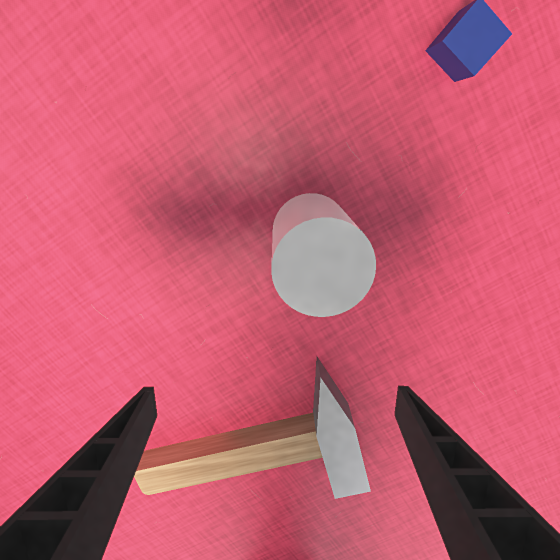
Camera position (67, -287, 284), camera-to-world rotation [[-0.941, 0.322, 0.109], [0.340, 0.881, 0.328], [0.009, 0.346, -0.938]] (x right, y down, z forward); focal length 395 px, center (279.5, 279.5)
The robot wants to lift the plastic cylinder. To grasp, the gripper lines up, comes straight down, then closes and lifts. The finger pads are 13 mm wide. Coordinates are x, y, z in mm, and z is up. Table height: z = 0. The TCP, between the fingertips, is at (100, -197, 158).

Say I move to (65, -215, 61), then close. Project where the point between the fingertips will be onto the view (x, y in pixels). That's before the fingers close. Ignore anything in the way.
(321, 255)

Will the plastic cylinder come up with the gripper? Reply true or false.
true
